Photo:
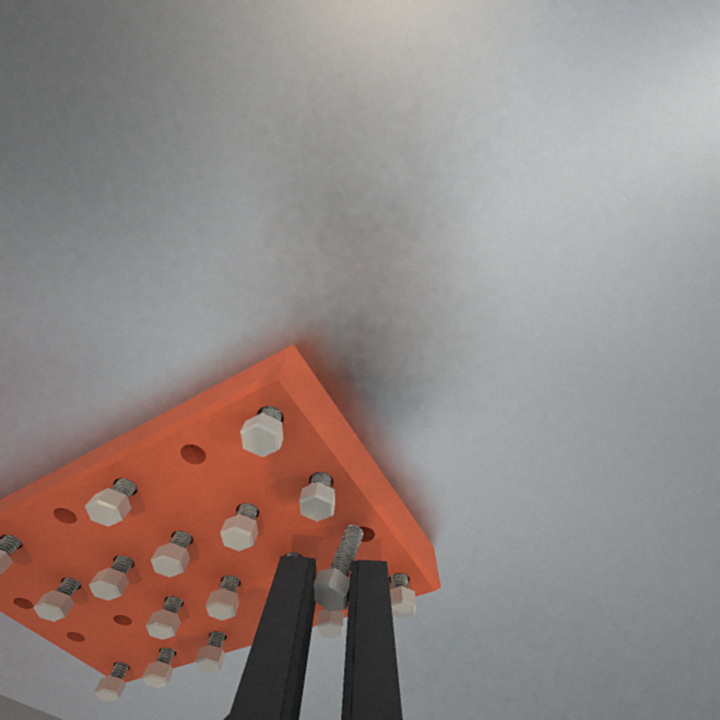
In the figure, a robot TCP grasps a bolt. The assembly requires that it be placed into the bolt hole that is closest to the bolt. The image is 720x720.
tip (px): [354, 531]
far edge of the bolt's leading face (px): [354, 538]
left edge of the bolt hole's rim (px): [352, 534]
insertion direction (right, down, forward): [0.03, -0.44, 0.90]
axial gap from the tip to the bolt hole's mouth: 1.6 mm
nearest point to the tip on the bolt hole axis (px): [363, 538]
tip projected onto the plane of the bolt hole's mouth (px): [354, 527]

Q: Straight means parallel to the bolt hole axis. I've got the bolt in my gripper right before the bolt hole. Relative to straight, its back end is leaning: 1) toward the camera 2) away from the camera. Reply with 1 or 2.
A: 1

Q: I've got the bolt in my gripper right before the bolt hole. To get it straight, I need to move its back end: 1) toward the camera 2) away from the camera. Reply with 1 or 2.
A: 2

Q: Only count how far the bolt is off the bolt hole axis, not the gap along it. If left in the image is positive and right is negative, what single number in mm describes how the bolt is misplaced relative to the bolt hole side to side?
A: +3.0 mm

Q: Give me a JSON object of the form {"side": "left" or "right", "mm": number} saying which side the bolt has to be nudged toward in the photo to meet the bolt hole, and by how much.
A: {"side": "right", "mm": 3.0}

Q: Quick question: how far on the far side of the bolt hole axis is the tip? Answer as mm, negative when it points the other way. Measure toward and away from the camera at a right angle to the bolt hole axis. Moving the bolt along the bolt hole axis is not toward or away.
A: -3.2

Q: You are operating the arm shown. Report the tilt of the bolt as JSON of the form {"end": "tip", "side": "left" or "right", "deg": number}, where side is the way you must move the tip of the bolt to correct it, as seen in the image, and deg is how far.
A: {"end": "tip", "side": "left", "deg": 15}
